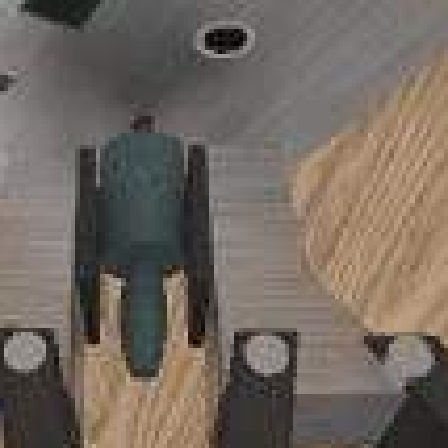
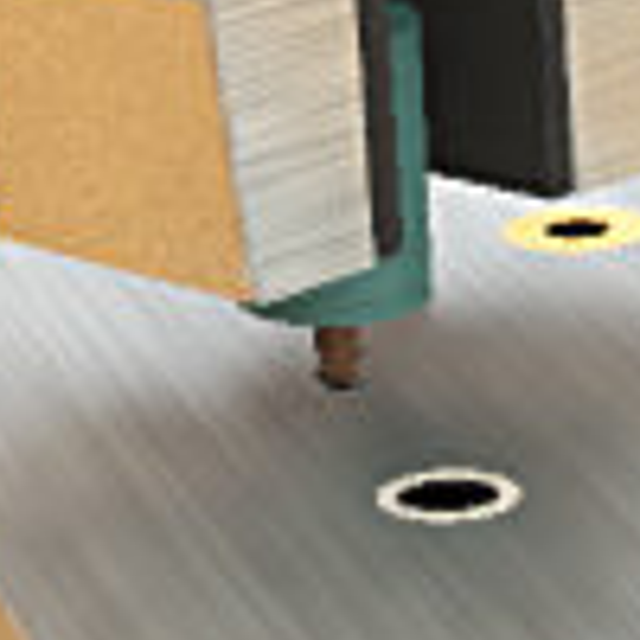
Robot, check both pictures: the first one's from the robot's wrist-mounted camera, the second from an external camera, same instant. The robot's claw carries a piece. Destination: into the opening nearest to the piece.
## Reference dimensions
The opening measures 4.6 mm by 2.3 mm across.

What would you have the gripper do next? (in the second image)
It's lined up and straight, so guide it straight in.
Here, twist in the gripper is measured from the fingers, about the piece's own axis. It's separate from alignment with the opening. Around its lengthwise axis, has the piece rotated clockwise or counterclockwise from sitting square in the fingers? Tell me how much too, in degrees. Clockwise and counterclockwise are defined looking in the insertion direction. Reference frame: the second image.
Can't tell exactly from this view: probably between 44 degrees clockwise and 3 degrees clockwise. A closer look or another angle would help.
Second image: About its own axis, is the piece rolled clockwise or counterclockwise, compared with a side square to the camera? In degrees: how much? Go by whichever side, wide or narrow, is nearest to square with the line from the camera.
Can't tell exactly from this view: probably between 4 degrees clockwise and 37 degrees counterclockwise. A closer look or another angle would help.
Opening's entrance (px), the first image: (142, 124)
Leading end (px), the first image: (142, 125)
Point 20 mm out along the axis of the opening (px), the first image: (143, 247)
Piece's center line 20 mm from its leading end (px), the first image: (143, 248)
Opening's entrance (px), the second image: (339, 377)
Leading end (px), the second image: (338, 374)
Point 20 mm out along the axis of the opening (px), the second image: (317, 56)
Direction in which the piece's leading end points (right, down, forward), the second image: [0.10, 0.97, 0.24]
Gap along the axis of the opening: 0.2 mm
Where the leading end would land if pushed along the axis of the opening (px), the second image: (339, 377)
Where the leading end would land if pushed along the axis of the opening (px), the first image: (142, 124)
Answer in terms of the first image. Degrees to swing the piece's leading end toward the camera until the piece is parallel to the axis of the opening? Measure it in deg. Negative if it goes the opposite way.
0
